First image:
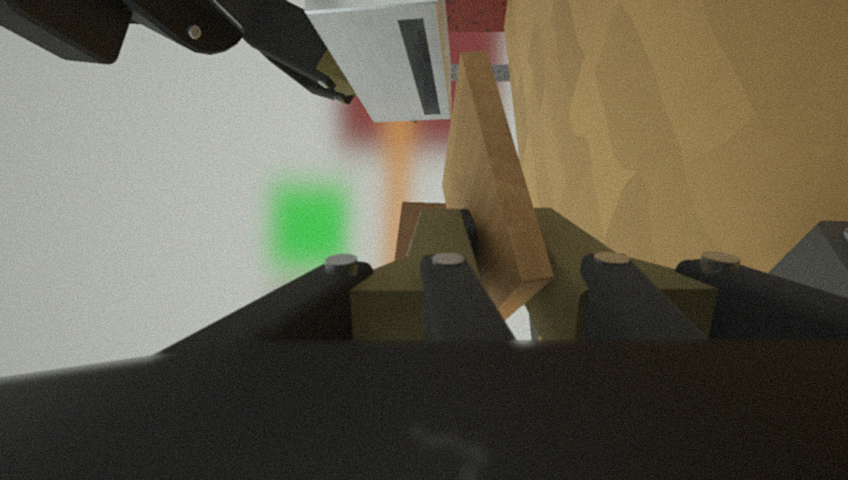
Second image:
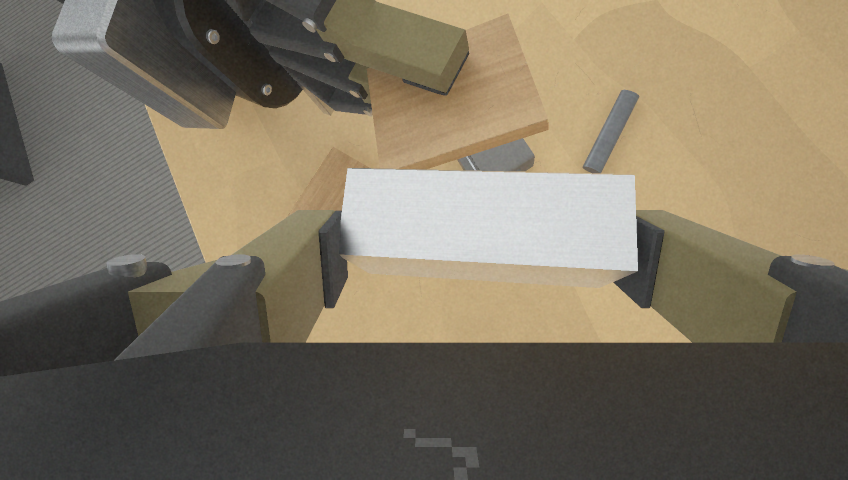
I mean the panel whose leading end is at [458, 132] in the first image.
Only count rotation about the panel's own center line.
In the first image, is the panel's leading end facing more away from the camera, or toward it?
away
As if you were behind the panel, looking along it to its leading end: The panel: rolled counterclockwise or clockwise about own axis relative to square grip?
clockwise
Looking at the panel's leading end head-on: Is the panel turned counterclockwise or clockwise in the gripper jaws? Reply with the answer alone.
counterclockwise
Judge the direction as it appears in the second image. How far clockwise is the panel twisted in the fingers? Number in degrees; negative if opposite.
-3
